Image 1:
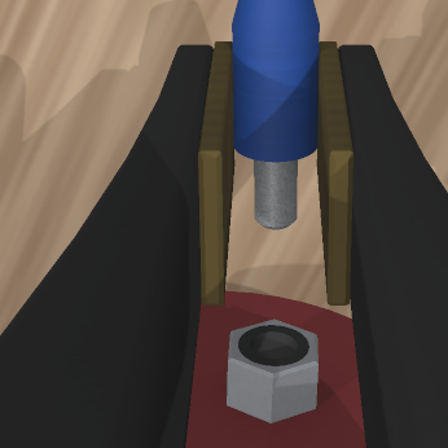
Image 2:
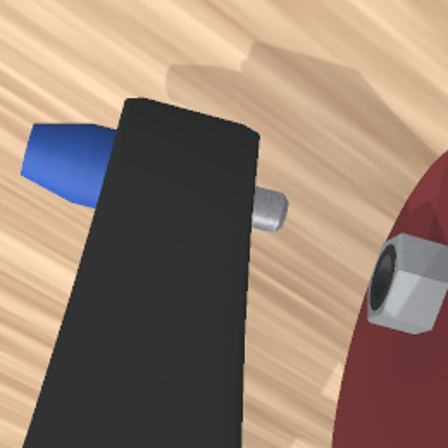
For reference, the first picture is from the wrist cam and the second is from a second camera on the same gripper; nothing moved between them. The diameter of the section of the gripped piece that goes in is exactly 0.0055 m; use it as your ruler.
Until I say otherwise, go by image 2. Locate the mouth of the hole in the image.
(382, 277)
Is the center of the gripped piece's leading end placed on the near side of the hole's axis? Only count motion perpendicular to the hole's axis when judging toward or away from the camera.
no
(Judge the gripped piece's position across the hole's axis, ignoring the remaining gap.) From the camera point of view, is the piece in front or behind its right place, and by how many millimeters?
Behind, 4.7 mm
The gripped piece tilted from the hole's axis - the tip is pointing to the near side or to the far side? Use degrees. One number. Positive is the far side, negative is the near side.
-1
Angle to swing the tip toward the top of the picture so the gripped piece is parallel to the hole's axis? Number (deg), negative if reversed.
-2
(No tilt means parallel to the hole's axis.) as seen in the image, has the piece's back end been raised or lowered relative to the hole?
it's been lowered.
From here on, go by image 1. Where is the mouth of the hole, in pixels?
(273, 345)
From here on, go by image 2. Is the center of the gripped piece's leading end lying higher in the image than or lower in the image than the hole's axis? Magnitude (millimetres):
4.5 mm higher
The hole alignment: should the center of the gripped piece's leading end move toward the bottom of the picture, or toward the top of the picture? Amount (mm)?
4.5 mm down
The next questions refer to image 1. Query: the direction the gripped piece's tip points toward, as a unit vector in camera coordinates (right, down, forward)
[0.00, 0.94, 0.34]
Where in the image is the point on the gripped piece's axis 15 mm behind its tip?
(275, 114)
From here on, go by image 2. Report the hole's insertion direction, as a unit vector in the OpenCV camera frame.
[0.93, 0.27, 0.23]
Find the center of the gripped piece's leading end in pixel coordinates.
(284, 214)
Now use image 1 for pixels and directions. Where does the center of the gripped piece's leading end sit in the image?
(275, 222)
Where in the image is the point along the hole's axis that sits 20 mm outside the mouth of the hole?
(279, 204)
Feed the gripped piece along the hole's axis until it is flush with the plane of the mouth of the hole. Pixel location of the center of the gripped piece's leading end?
(271, 317)
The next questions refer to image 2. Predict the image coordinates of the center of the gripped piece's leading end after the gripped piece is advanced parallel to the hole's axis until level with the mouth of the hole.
(382, 242)
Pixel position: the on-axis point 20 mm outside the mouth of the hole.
(237, 237)
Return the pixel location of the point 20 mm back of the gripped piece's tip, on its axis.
(136, 176)
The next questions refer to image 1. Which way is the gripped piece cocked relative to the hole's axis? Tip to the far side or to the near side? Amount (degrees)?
0 degrees
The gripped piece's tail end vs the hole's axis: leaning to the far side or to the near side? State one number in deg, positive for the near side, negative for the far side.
0
